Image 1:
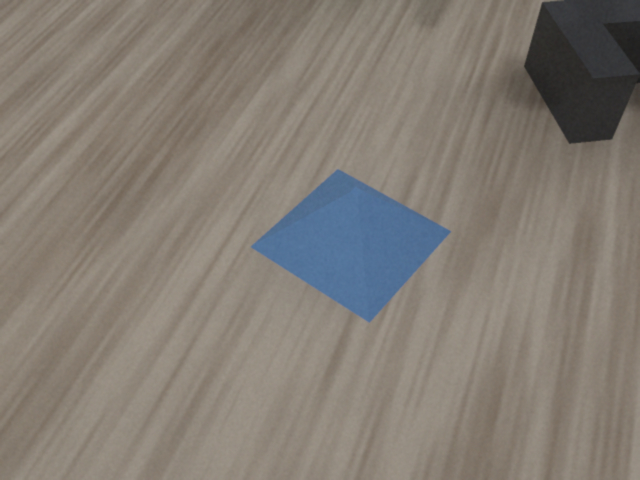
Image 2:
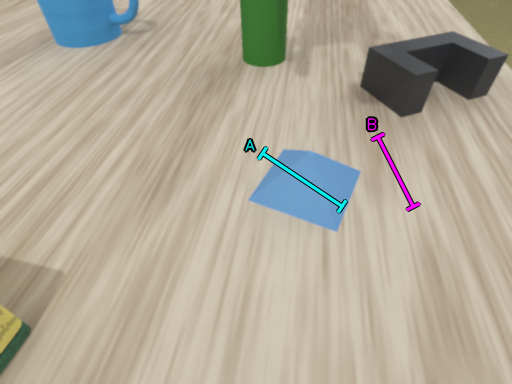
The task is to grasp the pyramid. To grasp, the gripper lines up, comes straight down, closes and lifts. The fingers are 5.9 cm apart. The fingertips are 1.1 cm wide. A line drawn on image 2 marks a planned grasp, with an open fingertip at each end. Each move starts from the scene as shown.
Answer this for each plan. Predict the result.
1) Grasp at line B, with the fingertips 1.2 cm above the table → The fingers miss it, and close on air.
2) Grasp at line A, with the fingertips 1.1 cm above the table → It slips out of the fingers as they lift.
